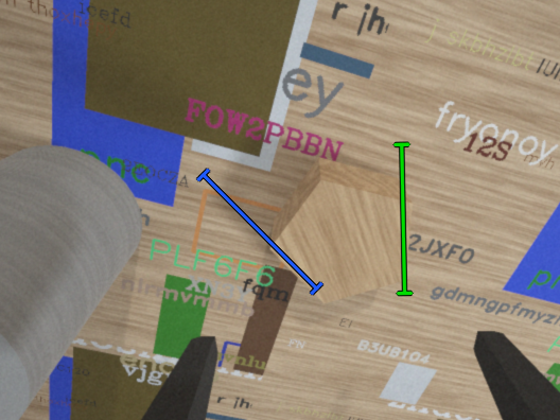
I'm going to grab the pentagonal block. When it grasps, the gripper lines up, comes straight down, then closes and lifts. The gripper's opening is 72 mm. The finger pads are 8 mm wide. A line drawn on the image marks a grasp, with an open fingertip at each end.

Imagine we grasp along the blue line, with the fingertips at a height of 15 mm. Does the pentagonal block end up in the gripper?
No
